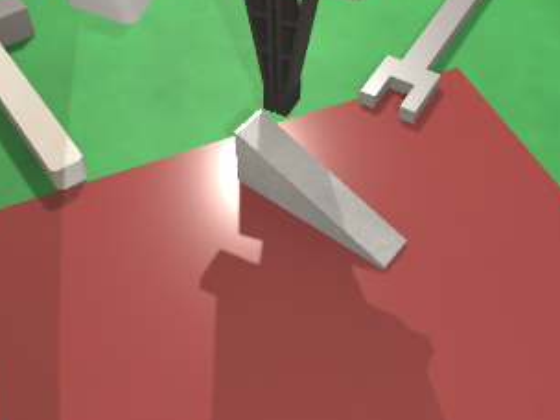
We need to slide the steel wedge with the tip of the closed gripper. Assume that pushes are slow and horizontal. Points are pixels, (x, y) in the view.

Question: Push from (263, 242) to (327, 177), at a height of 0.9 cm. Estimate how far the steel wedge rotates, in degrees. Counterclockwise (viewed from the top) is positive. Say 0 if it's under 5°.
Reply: 37
